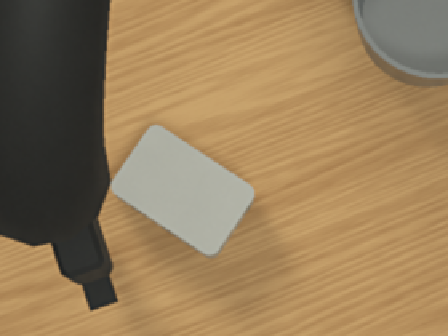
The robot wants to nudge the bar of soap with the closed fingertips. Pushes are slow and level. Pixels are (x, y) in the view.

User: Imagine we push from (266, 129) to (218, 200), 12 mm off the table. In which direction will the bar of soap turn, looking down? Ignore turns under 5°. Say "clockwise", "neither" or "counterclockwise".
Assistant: clockwise
